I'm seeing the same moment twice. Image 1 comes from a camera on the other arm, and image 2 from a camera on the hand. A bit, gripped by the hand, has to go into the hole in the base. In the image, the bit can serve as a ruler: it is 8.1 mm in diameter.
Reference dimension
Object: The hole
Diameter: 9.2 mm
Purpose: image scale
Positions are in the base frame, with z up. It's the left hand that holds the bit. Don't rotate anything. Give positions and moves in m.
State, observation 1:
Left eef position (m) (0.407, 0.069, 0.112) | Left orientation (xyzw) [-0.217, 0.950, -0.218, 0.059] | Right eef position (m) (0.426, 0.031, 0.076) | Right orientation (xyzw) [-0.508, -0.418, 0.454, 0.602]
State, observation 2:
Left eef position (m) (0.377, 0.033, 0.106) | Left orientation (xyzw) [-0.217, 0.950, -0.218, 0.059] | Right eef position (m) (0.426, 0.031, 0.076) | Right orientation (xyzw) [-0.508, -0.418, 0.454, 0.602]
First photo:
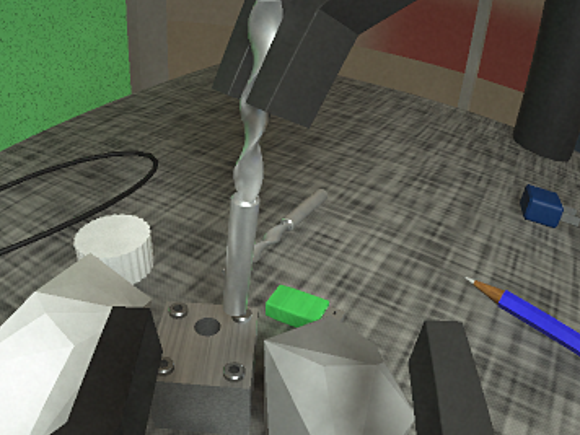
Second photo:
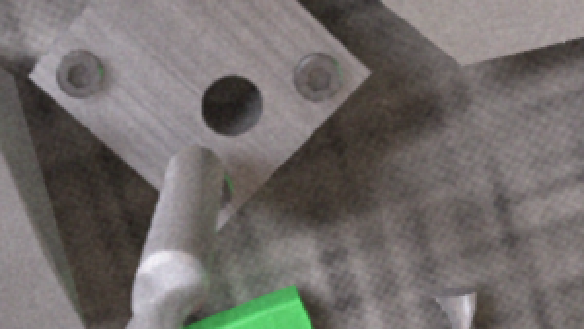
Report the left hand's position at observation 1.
(0.407, 0.069, 0.112)

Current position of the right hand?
(0.426, 0.031, 0.076)

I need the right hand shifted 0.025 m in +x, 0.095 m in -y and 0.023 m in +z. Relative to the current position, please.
(0.025, -0.095, 0.023)

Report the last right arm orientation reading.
[-0.508, -0.418, 0.454, 0.602]
